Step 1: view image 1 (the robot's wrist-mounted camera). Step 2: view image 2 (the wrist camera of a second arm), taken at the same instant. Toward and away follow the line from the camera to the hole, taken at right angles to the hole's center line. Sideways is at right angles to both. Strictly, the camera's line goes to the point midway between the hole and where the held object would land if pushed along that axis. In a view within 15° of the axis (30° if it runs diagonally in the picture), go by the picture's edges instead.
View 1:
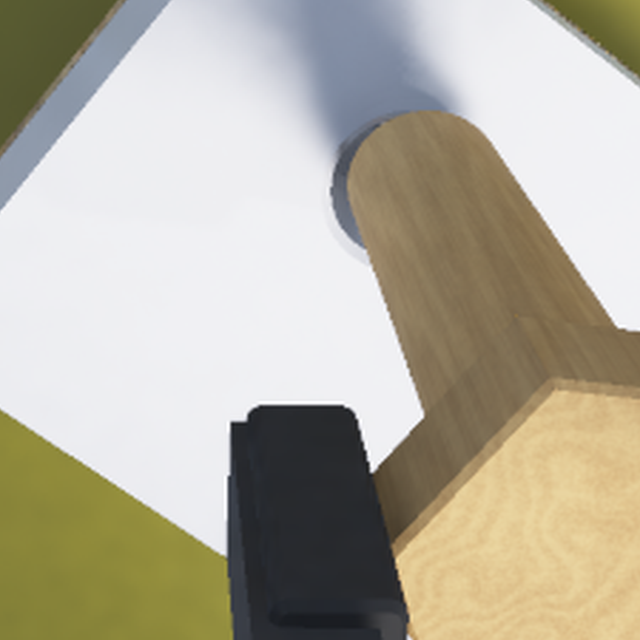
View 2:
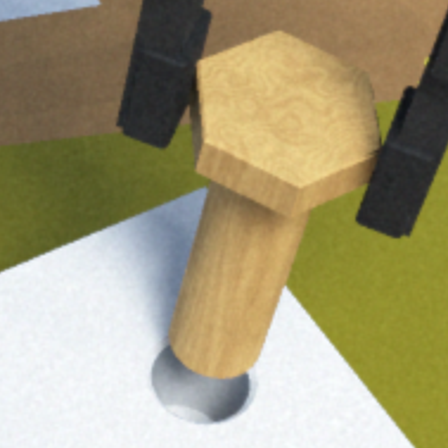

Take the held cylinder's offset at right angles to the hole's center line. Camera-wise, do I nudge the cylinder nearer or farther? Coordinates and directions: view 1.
farther

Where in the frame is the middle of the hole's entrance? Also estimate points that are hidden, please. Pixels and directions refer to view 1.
(410, 193)

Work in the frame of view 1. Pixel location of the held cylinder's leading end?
(424, 183)

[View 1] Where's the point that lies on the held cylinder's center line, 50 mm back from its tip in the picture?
(567, 464)

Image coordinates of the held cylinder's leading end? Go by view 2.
(215, 338)

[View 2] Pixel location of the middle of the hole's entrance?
(201, 376)

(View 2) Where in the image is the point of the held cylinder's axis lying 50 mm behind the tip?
(272, 158)

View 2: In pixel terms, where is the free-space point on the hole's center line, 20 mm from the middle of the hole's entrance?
(222, 311)

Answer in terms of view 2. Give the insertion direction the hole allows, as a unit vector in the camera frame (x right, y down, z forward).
[-0.17, 0.60, 0.78]

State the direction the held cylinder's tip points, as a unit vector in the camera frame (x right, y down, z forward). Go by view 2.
[-0.17, 0.60, 0.78]

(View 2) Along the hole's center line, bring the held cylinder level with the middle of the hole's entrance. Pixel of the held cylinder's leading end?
(209, 358)

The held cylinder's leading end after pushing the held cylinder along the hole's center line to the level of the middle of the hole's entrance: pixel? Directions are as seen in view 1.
(413, 160)
